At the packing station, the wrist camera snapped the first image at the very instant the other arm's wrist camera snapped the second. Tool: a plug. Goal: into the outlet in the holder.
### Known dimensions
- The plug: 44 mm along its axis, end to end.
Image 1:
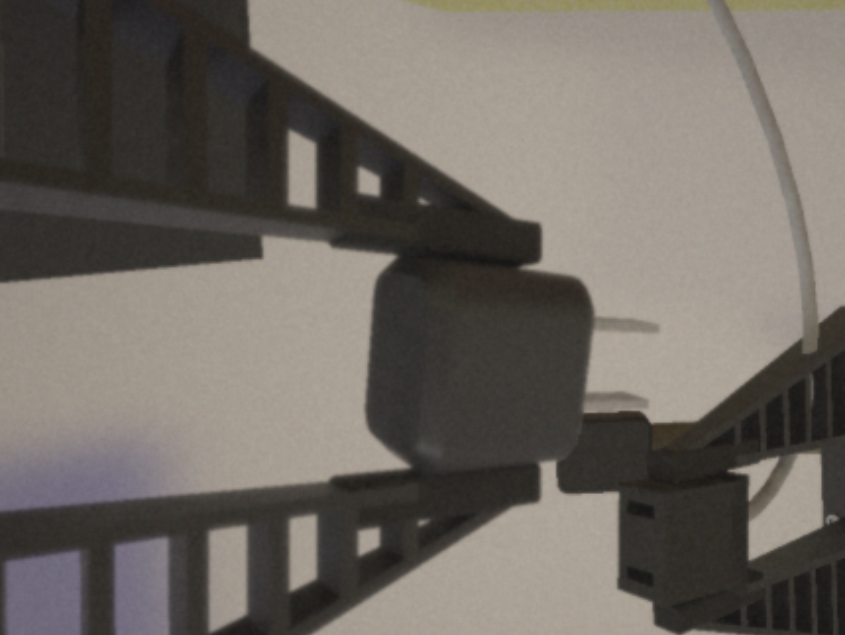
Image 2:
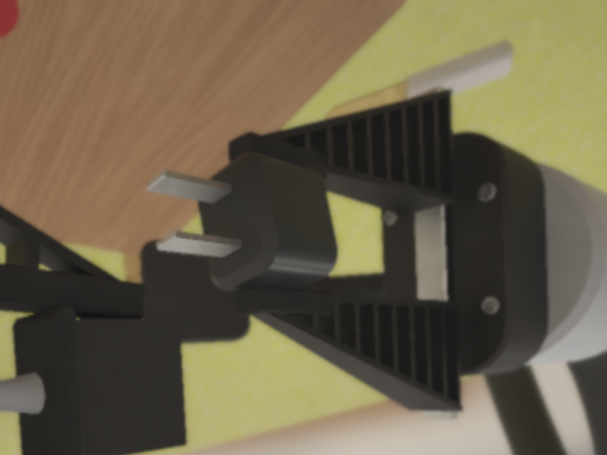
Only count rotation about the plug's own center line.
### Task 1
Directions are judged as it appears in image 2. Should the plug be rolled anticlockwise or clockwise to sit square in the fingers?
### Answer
Clockwise
